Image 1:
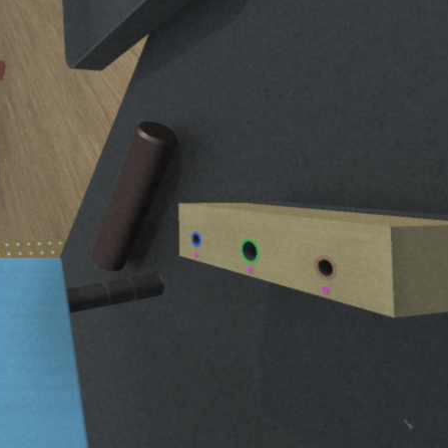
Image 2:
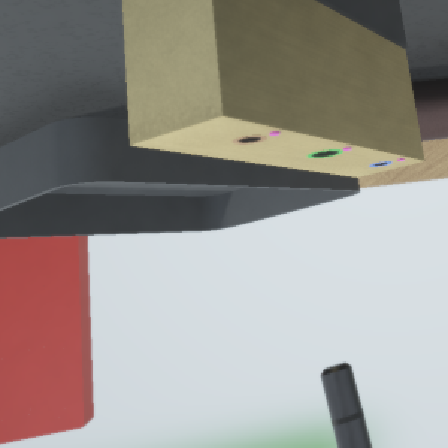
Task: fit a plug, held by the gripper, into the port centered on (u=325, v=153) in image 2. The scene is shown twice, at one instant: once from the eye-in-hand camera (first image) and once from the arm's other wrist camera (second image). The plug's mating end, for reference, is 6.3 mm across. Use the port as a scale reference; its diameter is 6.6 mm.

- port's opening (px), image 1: x=249, y=251
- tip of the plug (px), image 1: x=160, y=283
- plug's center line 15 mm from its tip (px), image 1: x=110, y=292
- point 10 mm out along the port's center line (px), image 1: x=225, y=252
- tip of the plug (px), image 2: x=334, y=365
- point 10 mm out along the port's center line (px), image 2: x=331, y=196
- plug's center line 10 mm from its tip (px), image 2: x=348, y=419
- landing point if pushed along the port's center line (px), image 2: x=306, y=141
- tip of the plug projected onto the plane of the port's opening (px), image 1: x=287, y=275
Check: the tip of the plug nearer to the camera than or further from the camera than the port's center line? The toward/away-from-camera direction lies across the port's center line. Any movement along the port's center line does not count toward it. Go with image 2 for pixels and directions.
nearer
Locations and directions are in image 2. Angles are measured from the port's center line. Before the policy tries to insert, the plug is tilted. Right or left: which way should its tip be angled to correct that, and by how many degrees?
Right, 7 degrees
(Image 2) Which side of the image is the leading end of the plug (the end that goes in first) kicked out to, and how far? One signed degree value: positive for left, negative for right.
7°
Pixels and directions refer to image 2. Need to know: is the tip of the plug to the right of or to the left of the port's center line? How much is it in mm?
left, 3.8 mm
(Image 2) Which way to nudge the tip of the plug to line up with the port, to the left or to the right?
right
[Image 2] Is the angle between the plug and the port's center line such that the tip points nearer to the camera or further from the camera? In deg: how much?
further, 1°
